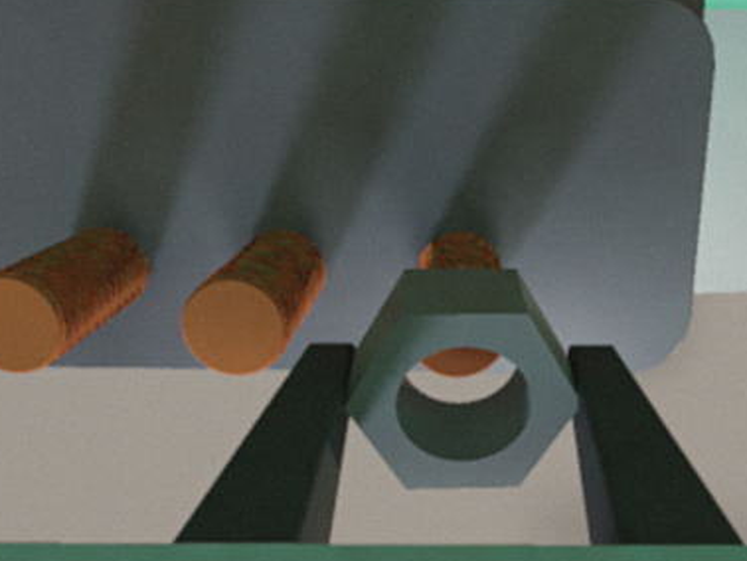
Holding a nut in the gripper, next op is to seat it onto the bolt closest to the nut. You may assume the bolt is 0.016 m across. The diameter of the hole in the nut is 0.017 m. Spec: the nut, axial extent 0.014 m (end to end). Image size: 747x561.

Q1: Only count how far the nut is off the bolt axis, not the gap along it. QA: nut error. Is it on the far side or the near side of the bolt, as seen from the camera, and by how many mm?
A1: Far side, 1.0 mm
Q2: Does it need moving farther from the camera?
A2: No.
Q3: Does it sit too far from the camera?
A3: Yes.
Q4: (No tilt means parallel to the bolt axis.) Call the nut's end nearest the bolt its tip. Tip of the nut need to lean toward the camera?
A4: No
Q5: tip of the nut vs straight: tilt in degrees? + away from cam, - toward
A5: -9°
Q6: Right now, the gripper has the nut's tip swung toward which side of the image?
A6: Left
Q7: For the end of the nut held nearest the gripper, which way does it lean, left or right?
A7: right
